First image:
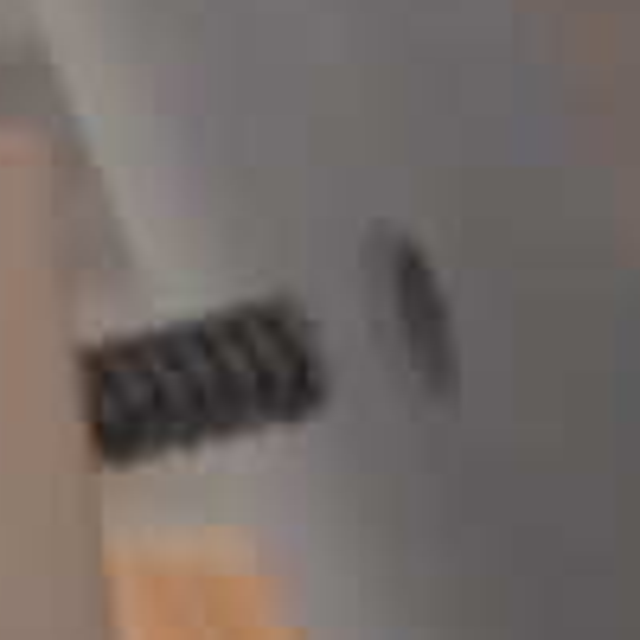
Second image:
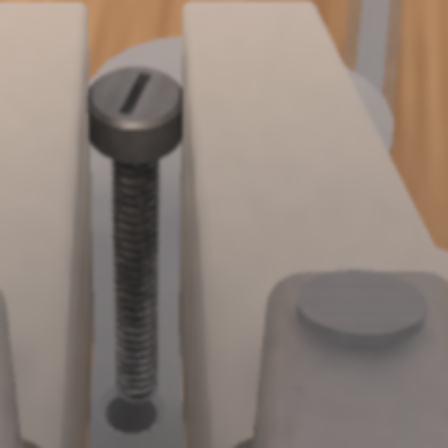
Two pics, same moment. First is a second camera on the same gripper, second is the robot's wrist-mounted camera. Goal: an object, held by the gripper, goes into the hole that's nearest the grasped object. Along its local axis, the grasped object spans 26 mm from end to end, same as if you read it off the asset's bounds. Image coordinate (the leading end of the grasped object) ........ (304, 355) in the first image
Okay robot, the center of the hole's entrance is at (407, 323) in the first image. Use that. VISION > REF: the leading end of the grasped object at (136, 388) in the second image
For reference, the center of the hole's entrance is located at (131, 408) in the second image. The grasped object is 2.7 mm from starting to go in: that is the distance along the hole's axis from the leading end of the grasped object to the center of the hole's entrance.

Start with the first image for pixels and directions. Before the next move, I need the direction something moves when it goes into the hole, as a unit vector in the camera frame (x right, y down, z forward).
[0.96, -0.22, 0.18]
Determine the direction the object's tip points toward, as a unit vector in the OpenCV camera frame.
[0.96, -0.22, 0.18]
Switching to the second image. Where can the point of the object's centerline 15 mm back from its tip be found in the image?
(136, 231)
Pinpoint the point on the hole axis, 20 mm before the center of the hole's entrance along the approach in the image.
(129, 199)
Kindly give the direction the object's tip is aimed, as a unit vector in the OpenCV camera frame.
[0.01, 0.72, 0.69]
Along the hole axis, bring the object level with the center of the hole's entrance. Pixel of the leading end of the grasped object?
(136, 413)
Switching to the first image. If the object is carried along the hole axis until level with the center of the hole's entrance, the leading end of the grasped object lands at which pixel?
(418, 325)
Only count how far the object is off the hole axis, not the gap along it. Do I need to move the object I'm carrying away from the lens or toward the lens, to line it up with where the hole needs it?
I need to move it away from the lens.
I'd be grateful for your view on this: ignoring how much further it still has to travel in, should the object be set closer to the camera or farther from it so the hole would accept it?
farther
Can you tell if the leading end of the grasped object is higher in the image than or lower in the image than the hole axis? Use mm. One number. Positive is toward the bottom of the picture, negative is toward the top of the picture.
0.1
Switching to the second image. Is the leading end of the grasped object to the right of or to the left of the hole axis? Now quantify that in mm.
0.4 mm right
